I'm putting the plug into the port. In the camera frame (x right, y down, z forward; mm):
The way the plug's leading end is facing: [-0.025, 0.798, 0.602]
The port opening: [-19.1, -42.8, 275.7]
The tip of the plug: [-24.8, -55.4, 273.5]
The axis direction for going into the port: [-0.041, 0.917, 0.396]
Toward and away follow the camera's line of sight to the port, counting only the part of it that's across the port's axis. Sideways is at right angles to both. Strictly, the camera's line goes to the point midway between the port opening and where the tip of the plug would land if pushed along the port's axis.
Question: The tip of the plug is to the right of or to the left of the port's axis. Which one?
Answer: Left

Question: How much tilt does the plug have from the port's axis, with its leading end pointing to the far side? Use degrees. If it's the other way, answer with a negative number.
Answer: 14

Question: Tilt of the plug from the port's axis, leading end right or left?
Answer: Right

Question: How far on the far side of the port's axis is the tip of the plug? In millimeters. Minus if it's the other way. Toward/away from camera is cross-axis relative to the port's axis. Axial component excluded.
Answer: 3.4
